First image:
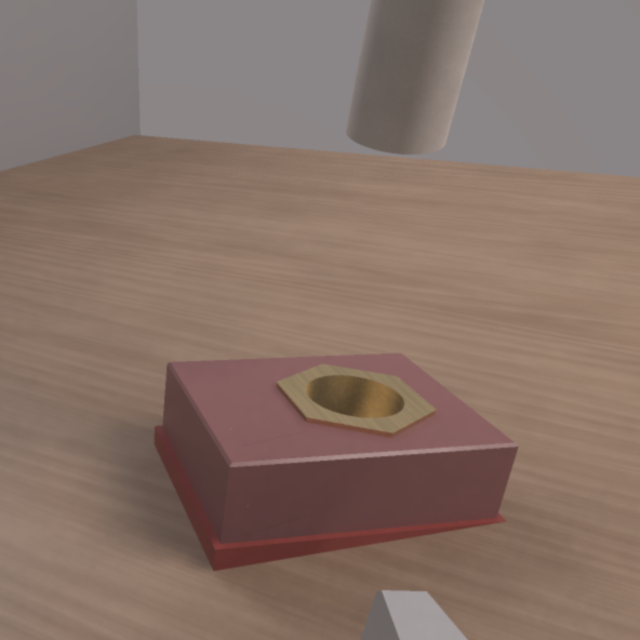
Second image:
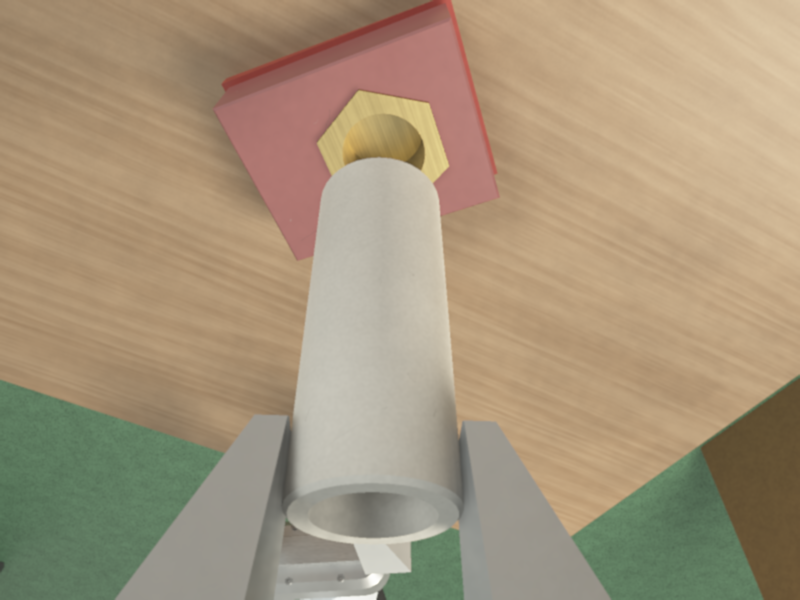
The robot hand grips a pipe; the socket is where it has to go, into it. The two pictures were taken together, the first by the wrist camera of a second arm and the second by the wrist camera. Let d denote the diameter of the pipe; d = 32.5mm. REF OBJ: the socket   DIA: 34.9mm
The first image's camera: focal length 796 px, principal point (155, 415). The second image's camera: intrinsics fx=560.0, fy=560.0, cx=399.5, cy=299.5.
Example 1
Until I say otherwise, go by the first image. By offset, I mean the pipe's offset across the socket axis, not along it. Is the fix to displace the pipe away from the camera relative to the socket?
No

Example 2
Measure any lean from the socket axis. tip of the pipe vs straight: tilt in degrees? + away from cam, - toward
+12°

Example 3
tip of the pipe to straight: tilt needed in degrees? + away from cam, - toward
-12°

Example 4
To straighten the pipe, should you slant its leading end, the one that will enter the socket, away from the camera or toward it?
toward

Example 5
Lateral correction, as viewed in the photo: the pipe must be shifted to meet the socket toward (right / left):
Right

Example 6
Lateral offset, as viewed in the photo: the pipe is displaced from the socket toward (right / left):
Left

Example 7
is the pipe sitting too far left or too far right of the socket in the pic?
too far left

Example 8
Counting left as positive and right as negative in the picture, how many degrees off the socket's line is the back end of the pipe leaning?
-2°

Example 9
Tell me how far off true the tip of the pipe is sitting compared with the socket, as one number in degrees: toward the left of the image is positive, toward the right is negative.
2°
